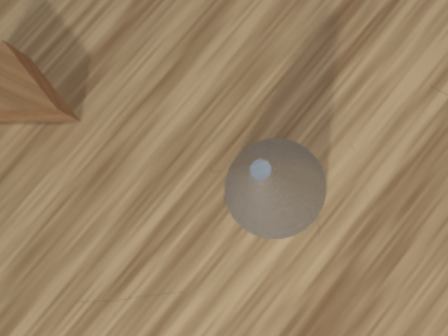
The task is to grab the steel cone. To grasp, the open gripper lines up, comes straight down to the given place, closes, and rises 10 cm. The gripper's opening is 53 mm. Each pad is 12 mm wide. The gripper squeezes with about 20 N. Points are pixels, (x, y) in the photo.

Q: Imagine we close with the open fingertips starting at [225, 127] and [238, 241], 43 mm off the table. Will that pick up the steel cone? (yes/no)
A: no
